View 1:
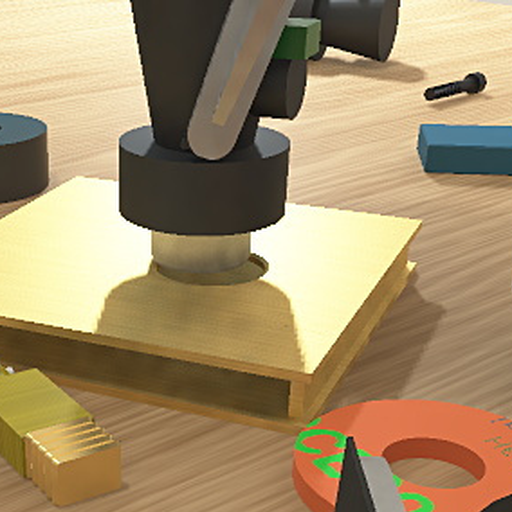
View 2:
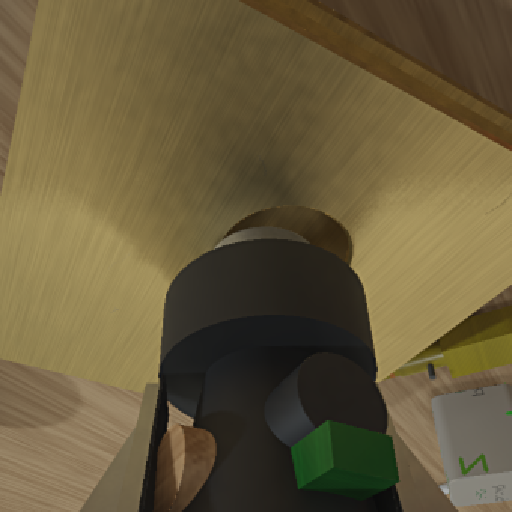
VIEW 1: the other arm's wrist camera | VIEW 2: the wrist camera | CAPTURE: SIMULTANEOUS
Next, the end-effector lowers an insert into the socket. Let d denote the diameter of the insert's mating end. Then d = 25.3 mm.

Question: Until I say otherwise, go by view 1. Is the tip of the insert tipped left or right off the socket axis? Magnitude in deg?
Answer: 0.0°
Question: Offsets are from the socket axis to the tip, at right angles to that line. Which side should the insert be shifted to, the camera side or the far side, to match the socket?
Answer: The camera side, 4.4 mm.
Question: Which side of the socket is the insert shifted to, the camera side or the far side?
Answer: The far side, 4.4 mm.
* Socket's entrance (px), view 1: [211, 264]
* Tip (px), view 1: [199, 256]
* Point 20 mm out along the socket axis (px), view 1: [214, 186]
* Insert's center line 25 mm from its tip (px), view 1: [203, 159]
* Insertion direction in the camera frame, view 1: [0.01, 0.87, 0.50]
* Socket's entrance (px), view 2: [285, 258]
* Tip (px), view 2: [262, 268]
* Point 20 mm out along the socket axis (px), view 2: [290, 333]
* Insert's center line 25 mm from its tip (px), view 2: [266, 363]
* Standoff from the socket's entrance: 0.5 mm
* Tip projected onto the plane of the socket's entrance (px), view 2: [262, 267]
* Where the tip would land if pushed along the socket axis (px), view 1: [199, 258]
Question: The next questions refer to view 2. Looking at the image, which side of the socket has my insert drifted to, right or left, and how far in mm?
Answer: Left, 4.9 mm
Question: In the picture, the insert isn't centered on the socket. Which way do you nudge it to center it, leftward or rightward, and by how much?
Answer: Rightward, 4.9 mm
